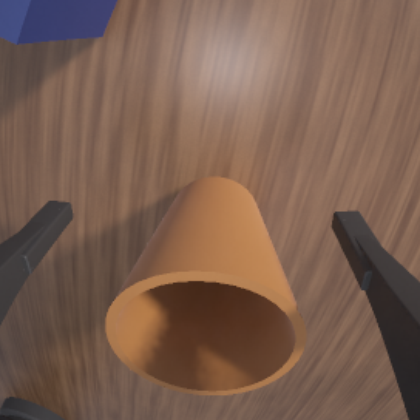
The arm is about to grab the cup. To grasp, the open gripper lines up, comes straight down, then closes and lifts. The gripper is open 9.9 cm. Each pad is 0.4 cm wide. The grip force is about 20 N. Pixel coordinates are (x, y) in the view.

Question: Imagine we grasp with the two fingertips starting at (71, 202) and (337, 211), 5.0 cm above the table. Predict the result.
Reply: A finger catches its edge, and pushes it aside.
